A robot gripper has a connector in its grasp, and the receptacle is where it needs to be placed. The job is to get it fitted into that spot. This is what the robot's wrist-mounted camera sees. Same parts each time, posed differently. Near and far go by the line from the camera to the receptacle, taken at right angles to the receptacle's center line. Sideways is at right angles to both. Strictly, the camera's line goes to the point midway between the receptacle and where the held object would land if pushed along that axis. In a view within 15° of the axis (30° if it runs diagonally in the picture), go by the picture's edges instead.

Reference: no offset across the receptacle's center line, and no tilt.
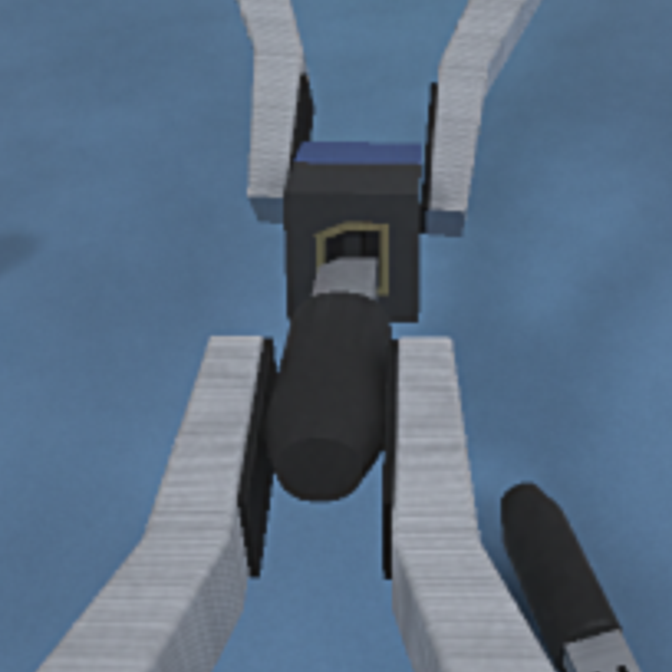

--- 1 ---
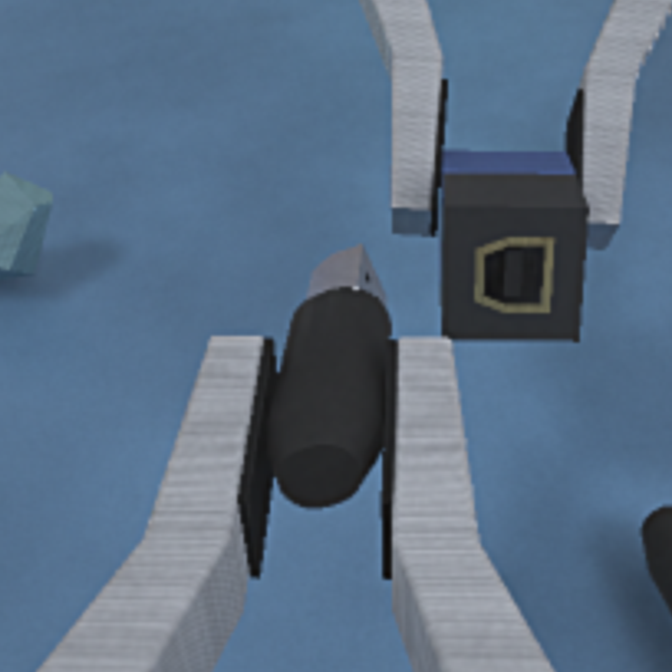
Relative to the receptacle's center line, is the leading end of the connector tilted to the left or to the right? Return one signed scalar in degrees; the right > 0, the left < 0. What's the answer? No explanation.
0

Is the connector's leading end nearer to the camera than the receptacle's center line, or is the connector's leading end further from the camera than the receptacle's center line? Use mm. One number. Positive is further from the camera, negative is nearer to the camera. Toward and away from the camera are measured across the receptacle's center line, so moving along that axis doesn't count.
-0.5

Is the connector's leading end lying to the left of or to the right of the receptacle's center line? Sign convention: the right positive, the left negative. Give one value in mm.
-20.9

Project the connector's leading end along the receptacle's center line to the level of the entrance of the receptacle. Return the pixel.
(349, 274)

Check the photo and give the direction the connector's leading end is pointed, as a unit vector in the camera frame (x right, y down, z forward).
[-0.01, -0.41, 0.91]

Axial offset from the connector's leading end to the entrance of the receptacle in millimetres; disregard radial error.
1.5 mm

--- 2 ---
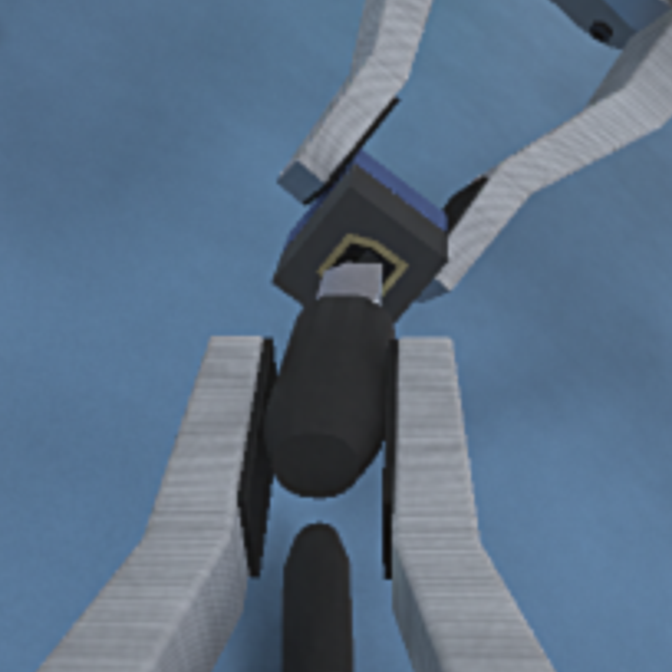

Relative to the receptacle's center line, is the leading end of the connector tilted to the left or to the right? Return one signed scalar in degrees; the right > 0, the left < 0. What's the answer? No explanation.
1

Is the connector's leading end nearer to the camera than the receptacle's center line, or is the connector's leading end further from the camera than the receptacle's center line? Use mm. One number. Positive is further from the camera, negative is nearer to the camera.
-4.4

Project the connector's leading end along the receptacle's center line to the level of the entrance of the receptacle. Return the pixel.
(361, 243)

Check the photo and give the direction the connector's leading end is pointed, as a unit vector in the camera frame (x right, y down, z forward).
[0.02, -0.34, 0.94]

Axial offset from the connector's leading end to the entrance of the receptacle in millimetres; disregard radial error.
18.7 mm

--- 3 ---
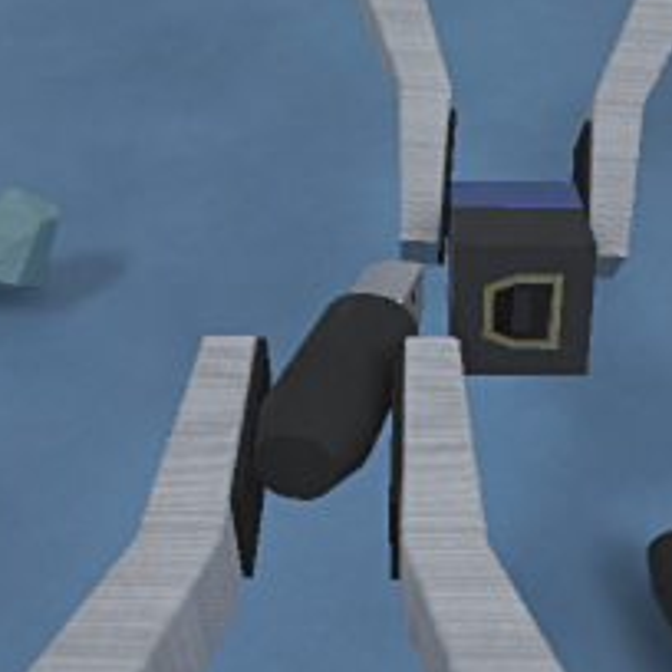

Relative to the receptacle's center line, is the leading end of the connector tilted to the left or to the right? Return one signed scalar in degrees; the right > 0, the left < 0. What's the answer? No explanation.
12

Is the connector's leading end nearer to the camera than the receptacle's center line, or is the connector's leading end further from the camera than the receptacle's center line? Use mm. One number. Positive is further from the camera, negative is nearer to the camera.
-4.9

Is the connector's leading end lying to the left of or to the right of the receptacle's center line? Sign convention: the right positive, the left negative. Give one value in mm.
-15.9

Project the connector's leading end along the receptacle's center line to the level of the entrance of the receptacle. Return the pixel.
(394, 286)

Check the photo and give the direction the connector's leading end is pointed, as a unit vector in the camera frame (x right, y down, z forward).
[0.19, -0.35, 0.92]

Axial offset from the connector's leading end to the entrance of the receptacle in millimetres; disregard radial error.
0.9 mm

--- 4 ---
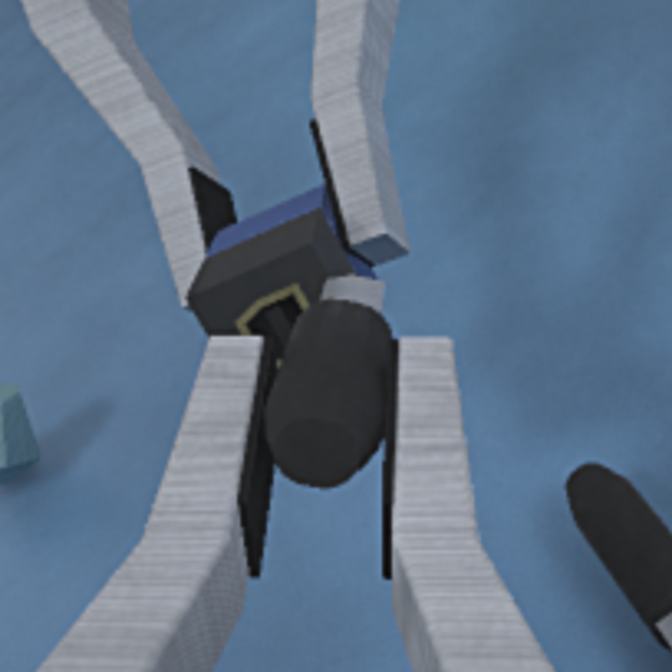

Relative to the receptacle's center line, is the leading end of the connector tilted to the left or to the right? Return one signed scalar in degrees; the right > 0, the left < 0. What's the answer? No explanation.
2

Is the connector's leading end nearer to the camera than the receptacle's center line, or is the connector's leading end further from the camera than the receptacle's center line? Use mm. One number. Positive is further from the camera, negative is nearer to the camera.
-5.9

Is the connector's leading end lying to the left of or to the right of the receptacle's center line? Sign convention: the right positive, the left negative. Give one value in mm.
7.9

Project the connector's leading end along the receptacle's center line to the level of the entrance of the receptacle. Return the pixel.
(351, 303)

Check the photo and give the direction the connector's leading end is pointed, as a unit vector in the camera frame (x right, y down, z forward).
[0.00, -0.27, 0.96]

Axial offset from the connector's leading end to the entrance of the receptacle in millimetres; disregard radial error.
0.6 mm

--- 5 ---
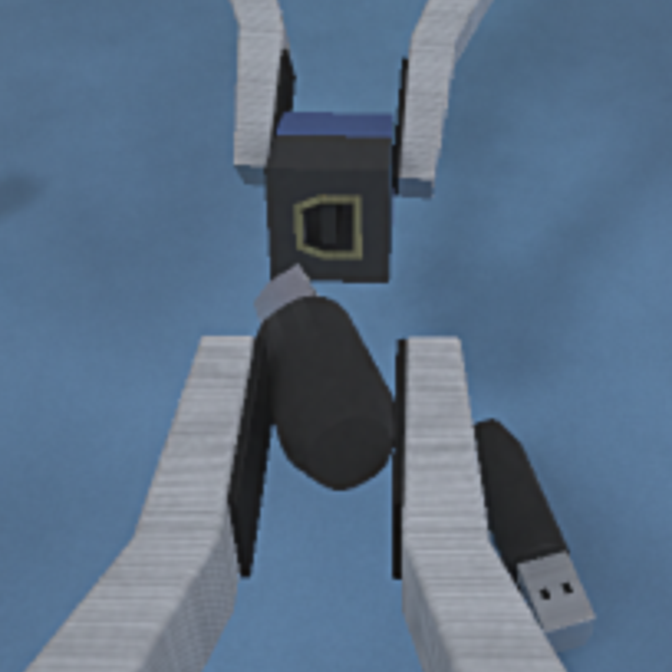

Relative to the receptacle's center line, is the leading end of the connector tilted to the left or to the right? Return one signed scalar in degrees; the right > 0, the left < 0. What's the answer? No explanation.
-12

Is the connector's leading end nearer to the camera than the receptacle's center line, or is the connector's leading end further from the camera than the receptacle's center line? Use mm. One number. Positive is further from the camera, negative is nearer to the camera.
-1.3

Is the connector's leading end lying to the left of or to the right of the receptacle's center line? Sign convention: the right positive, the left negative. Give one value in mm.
-3.1

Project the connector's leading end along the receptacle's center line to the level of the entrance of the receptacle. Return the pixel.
(309, 215)

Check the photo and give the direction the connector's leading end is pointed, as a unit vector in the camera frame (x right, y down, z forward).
[-0.26, -0.28, 0.92]

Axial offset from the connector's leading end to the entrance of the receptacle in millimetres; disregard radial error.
25.3 mm

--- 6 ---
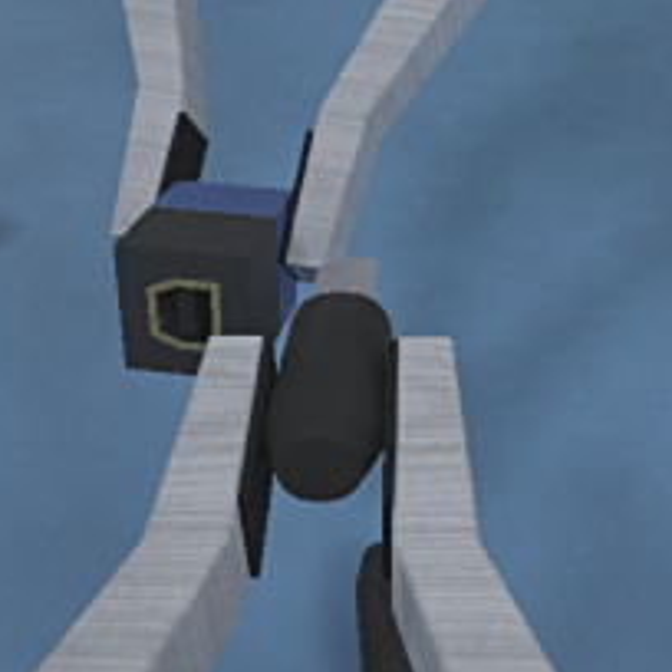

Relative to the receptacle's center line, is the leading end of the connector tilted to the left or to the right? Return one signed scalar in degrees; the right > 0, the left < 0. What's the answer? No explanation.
-6

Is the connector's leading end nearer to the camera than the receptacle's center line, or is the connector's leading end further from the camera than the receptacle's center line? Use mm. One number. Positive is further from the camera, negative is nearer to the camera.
-16.8

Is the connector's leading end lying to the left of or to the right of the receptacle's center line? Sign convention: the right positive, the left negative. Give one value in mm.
16.0

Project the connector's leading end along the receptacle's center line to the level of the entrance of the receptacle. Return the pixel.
(349, 283)

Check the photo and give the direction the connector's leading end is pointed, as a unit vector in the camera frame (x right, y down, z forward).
[-0.01, -0.37, 0.93]

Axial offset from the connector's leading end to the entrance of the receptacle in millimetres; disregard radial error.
0.8 mm

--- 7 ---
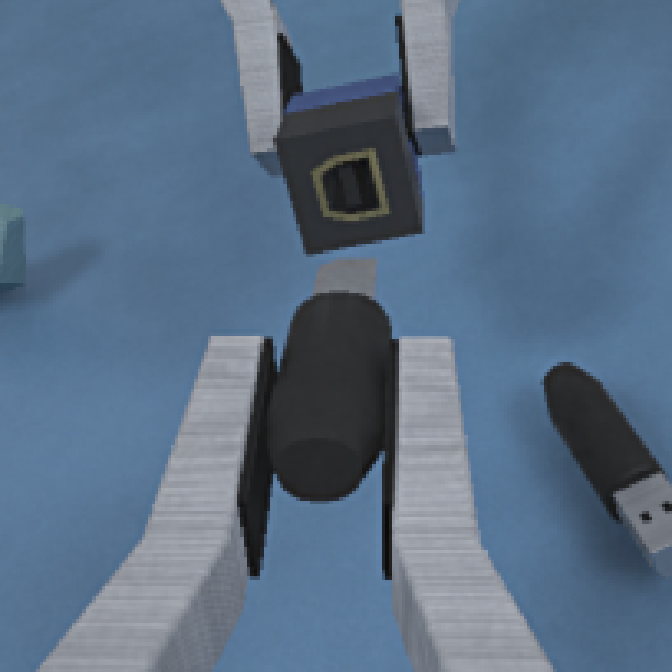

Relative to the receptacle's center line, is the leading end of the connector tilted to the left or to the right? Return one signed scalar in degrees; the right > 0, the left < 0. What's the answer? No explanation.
1

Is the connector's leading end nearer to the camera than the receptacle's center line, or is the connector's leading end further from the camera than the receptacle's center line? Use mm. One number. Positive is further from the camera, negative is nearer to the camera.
3.1

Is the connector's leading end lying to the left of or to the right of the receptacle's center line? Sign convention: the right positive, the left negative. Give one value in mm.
1.7

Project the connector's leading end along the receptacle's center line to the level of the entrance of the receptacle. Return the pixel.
(358, 209)

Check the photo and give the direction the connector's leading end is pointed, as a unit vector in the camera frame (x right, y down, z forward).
[-0.01, -0.37, 0.93]

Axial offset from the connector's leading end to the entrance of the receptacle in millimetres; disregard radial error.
25.6 mm
